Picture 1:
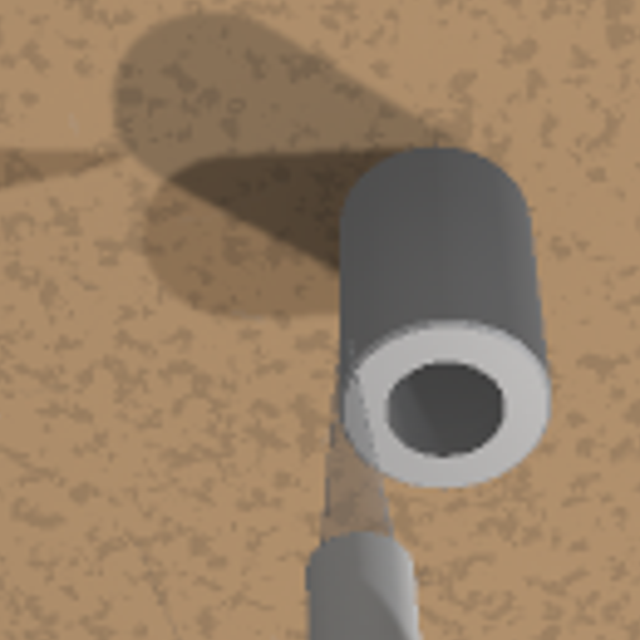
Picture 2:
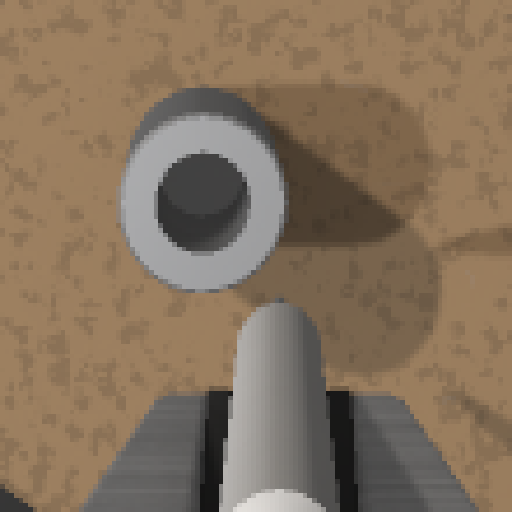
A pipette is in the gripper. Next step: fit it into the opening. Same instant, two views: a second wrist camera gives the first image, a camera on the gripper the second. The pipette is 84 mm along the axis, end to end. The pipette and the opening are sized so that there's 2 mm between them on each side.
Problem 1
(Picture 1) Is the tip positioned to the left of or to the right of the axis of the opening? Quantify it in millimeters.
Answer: Left, 7.3 mm
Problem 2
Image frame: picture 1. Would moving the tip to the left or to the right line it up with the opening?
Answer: Right
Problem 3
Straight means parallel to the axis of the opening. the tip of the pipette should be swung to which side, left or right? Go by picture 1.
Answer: right
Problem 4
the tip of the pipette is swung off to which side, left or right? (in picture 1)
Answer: left
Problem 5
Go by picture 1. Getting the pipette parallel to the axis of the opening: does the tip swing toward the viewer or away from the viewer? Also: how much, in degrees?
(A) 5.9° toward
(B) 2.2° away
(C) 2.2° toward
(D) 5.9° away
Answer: B
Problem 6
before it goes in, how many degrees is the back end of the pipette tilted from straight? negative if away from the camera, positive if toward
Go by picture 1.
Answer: -2.2°
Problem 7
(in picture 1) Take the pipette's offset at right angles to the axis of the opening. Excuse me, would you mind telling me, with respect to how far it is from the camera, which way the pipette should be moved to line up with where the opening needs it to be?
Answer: Farther from the camera
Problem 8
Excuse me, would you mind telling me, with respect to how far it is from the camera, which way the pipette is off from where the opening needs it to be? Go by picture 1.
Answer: Too near the camera
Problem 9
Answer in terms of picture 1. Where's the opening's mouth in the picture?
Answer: (445, 410)
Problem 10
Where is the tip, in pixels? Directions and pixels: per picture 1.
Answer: (344, 345)
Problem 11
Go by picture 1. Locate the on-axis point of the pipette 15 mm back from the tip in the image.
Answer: (354, 485)
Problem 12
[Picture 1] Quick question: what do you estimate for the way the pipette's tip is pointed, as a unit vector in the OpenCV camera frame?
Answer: [-0.08, -0.69, 0.72]
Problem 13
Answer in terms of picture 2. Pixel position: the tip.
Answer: (279, 301)
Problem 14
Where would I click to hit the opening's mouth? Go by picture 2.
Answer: (202, 202)
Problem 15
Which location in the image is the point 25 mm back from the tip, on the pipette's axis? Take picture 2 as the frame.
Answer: (279, 352)
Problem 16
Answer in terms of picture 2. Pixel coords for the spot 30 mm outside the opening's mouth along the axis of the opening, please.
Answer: (204, 262)
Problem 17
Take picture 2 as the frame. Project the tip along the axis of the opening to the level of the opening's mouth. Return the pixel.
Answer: (278, 295)
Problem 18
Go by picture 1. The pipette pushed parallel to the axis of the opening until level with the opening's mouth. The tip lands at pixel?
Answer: (344, 325)
